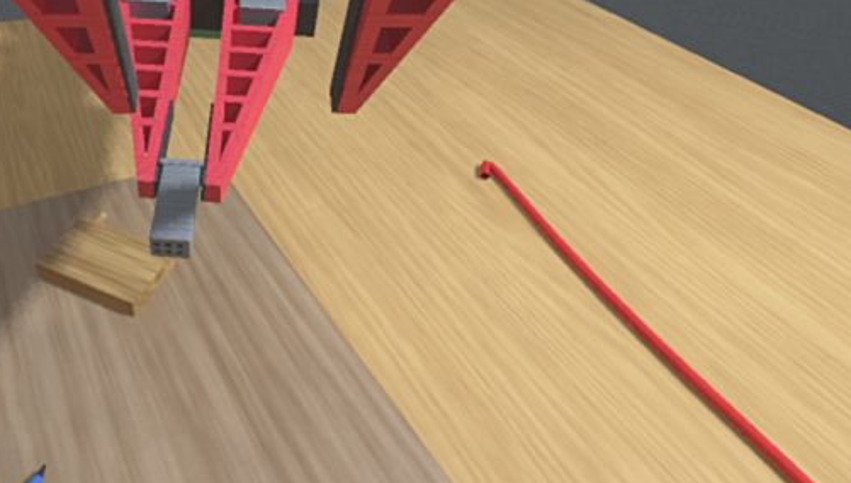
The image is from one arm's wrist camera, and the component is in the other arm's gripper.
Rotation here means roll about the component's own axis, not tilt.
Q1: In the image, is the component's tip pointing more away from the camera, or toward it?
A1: Toward
